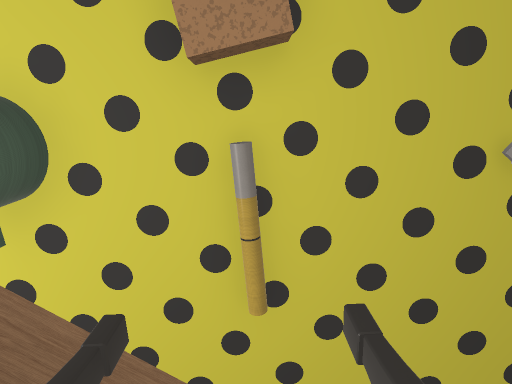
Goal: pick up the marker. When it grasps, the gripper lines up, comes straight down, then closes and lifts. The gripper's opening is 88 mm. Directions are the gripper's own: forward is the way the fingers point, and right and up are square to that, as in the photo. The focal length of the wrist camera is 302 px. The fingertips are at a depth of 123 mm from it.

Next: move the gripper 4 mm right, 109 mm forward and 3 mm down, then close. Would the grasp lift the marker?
No

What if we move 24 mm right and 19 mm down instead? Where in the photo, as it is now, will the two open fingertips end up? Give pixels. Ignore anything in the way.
(190, 364) and (397, 355)

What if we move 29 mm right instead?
(198, 324) and (414, 315)

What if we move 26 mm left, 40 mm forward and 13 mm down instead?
(112, 301) and (273, 294)

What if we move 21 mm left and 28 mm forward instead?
(108, 291) and (285, 283)

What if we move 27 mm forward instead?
(148, 291) and (327, 283)

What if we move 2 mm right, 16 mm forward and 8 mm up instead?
(144, 287) and (338, 279)
